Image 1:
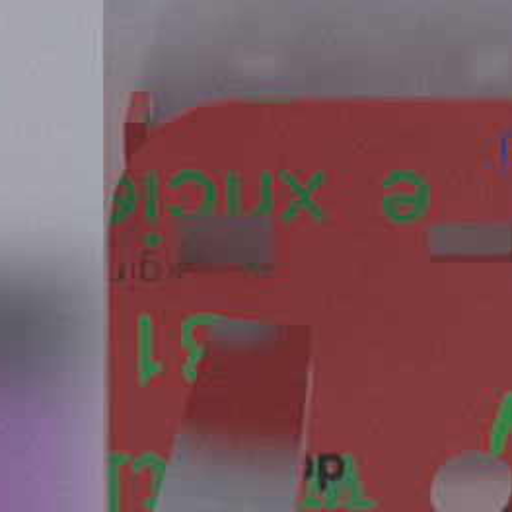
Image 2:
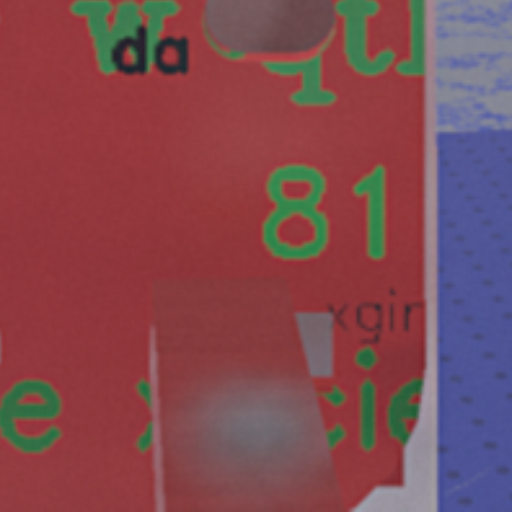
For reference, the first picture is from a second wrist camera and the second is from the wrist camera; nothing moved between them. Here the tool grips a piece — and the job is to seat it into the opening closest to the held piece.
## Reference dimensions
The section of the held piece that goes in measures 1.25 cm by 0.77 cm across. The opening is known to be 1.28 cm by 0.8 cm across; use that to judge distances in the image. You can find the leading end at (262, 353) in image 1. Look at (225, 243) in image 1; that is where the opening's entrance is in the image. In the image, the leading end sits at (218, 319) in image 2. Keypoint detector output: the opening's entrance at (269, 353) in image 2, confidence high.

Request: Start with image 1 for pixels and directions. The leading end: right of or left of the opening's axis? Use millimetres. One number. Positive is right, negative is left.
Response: 3.5
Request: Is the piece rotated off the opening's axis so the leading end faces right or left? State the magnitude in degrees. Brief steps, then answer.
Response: Leading end at (262, 353)
30 mm back along its center line: (238, 474)
If it were straight, that would be at (275, 474)
The difference has a component of 37.3 px left
At about 9.89 px/mm, that's 37.3 / 9.89 = 3.8 mm
Its back end leans asin(3.8 / 30) = 7° that way, so its leading end points right
So: 7° right
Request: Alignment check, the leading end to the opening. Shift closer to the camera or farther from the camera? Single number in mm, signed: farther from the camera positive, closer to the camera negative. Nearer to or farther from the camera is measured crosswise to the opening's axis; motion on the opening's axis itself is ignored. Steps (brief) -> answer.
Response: Image 1: leading end at (262, 353), opening at (225, 243)
Image 2: leading end at (218, 319), opening at (269, 353)
Let g be the gap along the axis, d the offset away from image 1's camera, and s the offset to the right in image 1
s ≈ 3.5 mm
In image 1 it looks 13.1 mm out along the axis: 0.31 g + 0.95 d - 0.03 s = 13.1
In image 2 it looks -2.5 mm out along the axis: 0.4 g - 0.9 d + 0.15 s = -2.5
Solving: g = 13.7 mm, d = 9.4 mm
So: -9.4
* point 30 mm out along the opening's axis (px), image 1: (229, 330)
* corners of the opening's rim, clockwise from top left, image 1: (177, 213), (272, 213), (272, 272), (177, 273)
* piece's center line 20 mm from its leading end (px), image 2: (232, 419)
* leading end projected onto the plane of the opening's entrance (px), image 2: (227, 262)
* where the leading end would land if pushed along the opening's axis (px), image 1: (257, 311)
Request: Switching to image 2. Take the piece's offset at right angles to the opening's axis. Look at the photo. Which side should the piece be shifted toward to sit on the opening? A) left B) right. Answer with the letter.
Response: B
